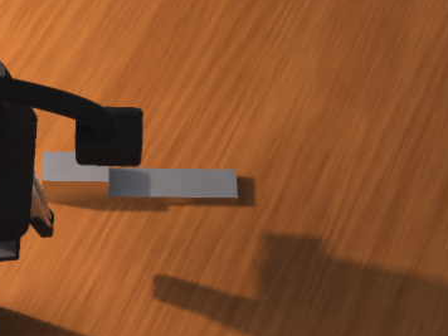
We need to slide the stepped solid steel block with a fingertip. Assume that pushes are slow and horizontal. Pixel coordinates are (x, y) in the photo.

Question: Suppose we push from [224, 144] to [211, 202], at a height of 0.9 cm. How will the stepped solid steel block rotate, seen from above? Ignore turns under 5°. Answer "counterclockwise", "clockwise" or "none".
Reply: clockwise

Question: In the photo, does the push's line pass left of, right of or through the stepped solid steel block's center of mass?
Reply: Right of it

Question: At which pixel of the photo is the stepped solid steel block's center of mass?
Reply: [113, 180]
